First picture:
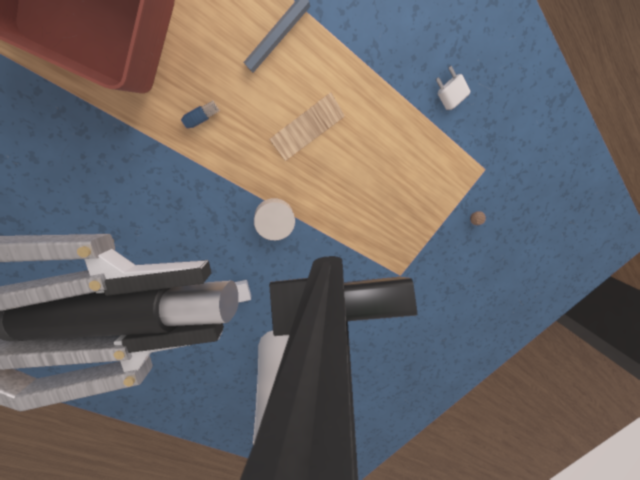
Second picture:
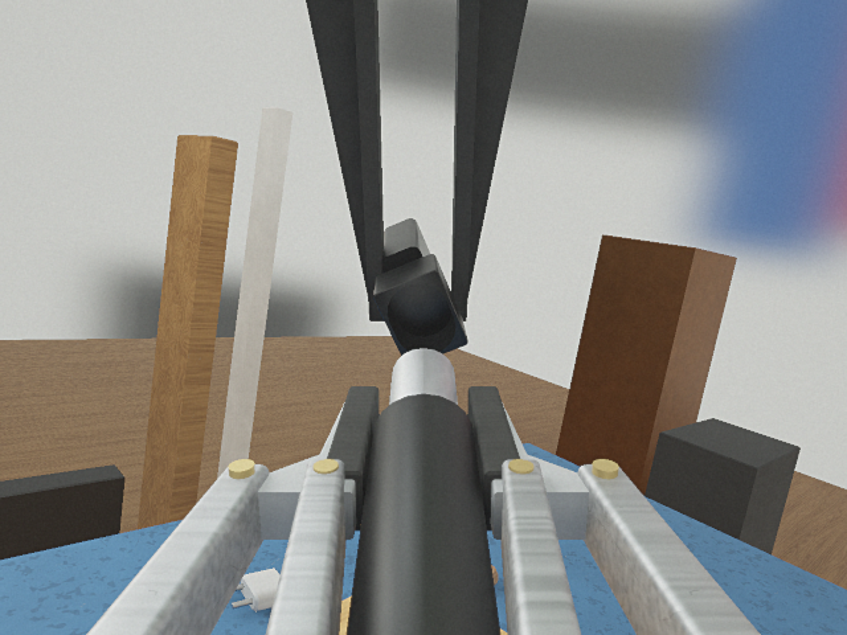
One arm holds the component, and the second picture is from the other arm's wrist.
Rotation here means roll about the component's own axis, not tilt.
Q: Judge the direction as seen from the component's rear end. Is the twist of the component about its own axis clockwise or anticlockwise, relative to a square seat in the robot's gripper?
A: clockwise
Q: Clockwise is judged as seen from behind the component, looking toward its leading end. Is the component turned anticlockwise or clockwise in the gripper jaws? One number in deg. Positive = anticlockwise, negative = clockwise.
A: -22.6
